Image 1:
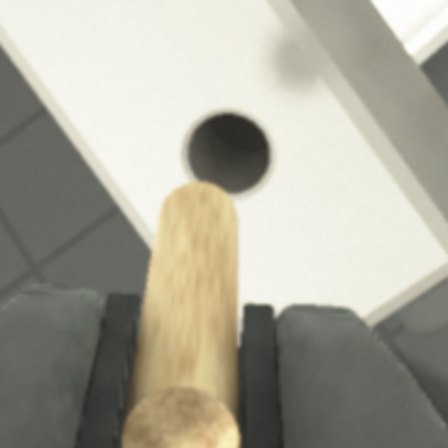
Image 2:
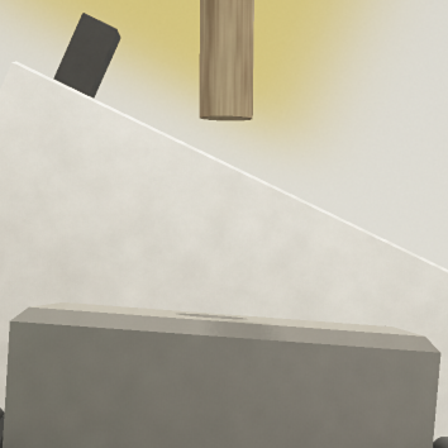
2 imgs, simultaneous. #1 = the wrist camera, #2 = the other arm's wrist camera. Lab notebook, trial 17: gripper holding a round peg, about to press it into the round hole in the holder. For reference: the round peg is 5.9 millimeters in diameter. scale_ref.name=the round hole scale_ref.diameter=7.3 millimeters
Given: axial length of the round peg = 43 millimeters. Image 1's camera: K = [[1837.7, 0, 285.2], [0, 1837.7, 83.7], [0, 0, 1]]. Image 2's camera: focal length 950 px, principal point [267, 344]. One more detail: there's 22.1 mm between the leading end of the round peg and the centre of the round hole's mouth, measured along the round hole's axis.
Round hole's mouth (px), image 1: [228, 155]
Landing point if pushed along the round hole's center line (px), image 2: [211, 316]
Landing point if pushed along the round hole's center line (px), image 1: [228, 155]
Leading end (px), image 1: [198, 220]
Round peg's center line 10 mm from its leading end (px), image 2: [226, 25]
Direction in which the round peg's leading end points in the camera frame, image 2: [-0.02, 0.99, 0.14]
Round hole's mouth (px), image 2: [211, 316]
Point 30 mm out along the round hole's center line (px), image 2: [231, 46]
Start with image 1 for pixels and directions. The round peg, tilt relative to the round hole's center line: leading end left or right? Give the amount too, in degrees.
Left, 5°
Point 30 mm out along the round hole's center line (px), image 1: [185, 249]
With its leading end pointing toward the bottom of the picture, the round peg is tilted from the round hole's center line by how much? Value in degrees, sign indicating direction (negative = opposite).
0
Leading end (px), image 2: [226, 118]
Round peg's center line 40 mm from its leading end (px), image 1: [182, 421]
